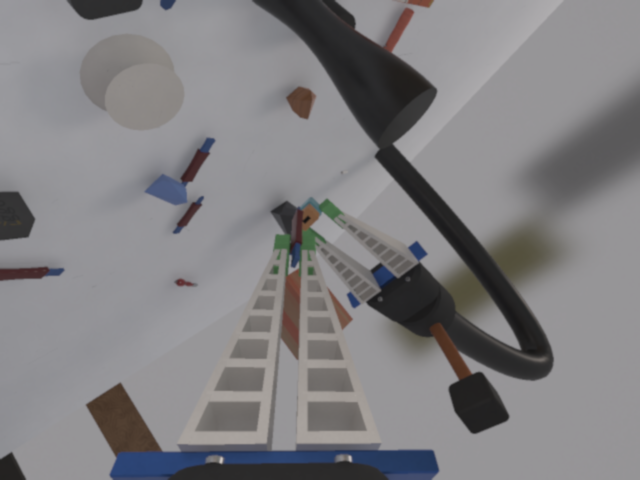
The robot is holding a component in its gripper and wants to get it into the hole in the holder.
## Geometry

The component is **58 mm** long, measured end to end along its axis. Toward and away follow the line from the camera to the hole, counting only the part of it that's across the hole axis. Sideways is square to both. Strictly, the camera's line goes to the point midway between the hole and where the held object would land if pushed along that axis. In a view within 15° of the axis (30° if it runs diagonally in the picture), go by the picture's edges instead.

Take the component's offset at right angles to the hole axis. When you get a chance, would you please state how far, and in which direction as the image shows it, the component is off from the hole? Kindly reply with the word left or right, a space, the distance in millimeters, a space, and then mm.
left 8.6 mm

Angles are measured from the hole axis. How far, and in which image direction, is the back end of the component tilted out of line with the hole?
10° to the right

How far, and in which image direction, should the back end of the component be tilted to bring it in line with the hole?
10° to the left

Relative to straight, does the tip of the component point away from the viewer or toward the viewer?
toward

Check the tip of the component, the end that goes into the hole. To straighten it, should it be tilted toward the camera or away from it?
Away from it

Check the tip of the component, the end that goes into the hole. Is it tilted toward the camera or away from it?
Toward the camera

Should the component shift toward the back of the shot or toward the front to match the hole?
Toward the back

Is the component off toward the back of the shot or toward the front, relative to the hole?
Toward the front

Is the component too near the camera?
Yes
